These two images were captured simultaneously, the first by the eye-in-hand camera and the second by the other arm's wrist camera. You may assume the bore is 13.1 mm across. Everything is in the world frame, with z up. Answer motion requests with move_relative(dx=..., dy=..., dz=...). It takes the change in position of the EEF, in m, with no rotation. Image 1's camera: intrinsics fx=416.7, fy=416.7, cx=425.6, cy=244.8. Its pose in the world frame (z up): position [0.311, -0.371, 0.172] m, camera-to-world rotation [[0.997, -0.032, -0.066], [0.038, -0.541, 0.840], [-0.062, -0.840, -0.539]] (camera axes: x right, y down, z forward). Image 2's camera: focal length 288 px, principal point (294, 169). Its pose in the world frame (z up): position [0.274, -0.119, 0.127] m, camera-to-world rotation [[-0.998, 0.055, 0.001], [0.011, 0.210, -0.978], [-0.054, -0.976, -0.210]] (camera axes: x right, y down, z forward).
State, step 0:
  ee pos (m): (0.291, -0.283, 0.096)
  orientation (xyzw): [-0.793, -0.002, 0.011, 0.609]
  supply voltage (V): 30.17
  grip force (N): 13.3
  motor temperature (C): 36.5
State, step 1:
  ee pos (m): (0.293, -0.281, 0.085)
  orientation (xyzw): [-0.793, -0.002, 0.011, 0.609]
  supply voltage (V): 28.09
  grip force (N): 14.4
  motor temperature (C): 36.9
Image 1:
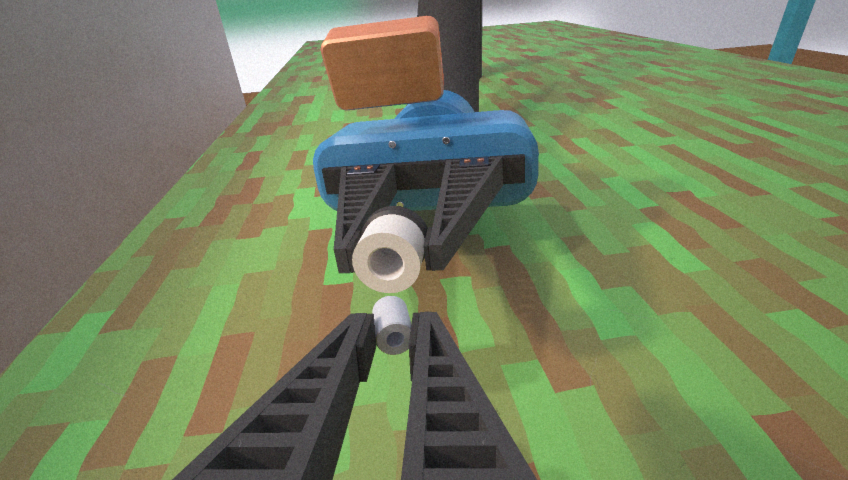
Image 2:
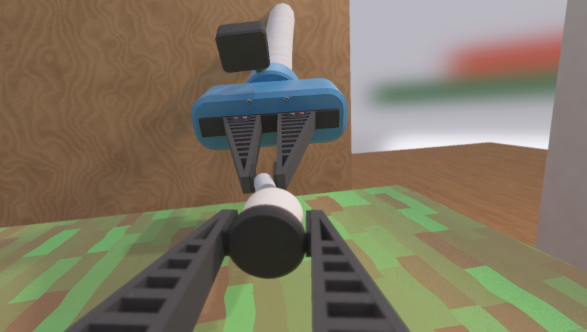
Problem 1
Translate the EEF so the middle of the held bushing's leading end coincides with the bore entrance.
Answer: move_relative(dx=-0.005, dy=0.029, dz=-0.002)

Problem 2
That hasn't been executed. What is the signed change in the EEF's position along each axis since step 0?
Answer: (0.002, 0.002, -0.011)

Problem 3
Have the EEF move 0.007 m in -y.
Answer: move_relative(dx=0.000, dy=-0.007, dz=0.000)
